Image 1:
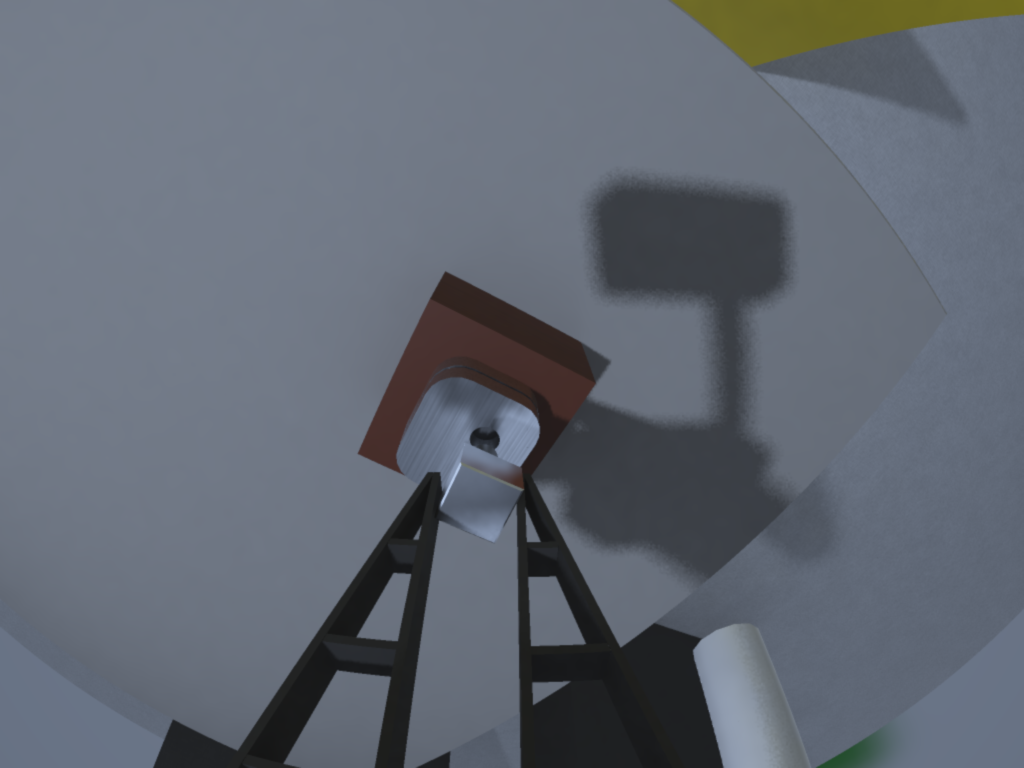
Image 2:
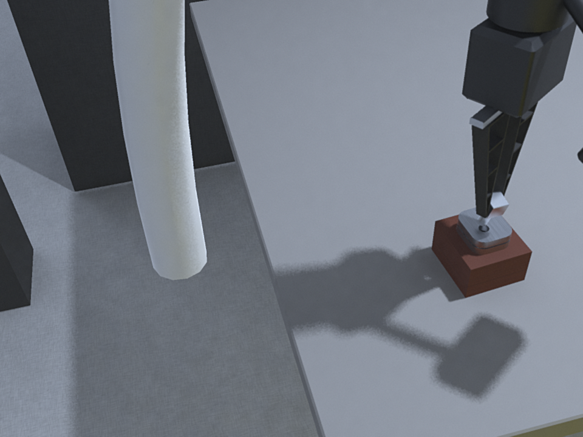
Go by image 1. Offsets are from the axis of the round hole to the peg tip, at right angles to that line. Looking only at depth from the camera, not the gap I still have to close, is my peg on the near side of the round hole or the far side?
It's on the far side.
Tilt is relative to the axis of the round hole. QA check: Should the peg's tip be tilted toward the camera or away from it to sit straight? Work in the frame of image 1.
The tip should be tilted 15° toward the camera.
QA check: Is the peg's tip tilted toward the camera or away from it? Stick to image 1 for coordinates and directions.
The tip is tilted 15° away from the camera.
